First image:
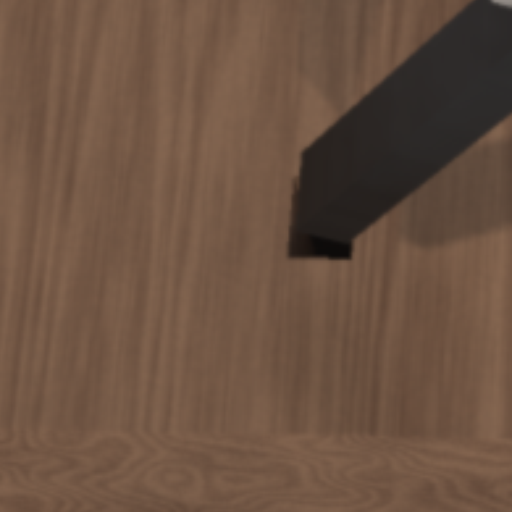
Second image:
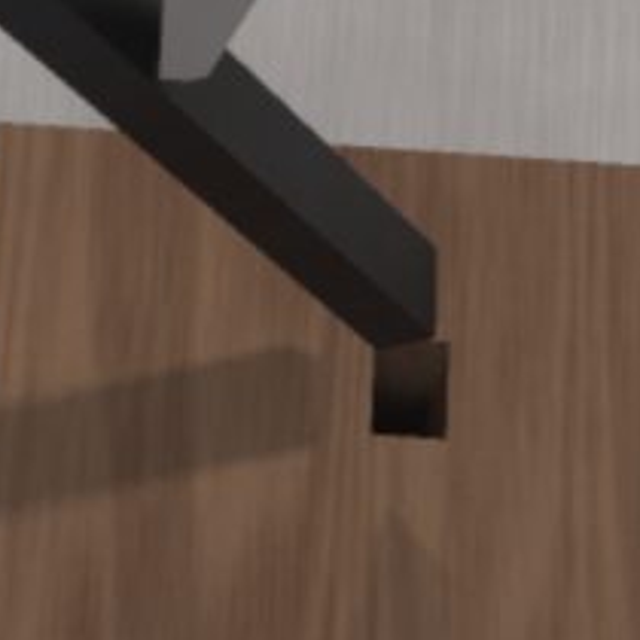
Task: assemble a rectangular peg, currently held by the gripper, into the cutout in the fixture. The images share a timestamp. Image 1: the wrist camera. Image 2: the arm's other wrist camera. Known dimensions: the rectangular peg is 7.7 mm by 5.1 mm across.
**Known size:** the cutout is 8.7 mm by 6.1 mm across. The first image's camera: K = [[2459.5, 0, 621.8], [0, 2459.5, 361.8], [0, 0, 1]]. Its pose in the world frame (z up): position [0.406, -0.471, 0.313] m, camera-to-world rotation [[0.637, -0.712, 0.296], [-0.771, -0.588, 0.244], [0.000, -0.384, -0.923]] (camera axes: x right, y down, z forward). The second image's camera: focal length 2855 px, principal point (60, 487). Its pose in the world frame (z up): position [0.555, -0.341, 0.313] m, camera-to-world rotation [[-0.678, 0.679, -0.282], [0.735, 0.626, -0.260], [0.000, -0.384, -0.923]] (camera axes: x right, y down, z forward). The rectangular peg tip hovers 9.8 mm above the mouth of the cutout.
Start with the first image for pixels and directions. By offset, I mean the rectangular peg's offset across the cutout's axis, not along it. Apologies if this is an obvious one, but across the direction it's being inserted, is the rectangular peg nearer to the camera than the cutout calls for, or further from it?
nearer
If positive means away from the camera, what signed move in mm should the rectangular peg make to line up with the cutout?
+3 mm
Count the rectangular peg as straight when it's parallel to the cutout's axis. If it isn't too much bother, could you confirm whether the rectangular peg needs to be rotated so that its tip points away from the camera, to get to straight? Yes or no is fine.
No
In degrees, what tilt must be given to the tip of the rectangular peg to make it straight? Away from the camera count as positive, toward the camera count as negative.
-10°
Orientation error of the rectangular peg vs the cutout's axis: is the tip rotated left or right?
Left
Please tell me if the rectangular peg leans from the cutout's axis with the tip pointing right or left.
Left
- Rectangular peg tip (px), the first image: (323, 198)
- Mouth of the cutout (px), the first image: (322, 217)
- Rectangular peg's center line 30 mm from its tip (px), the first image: (489, 59)
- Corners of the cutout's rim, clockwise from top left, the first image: (293, 175), (357, 176), (351, 259), (286, 258)
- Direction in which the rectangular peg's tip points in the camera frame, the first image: [-0.54, 0.32, 0.78]
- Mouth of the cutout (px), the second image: (410, 388)
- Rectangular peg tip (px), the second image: (407, 300)
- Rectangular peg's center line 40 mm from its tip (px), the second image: (140, 58)
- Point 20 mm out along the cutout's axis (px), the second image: (441, 275)
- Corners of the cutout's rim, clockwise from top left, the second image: (374, 336), (449, 341), (446, 440), (370, 434)
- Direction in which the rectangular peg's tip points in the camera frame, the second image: [0.54, 0.35, 0.77]
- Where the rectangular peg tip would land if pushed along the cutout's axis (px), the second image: (393, 354)
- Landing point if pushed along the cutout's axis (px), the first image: (335, 245)
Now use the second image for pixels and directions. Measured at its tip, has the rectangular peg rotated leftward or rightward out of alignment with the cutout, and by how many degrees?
Rightward, 32°
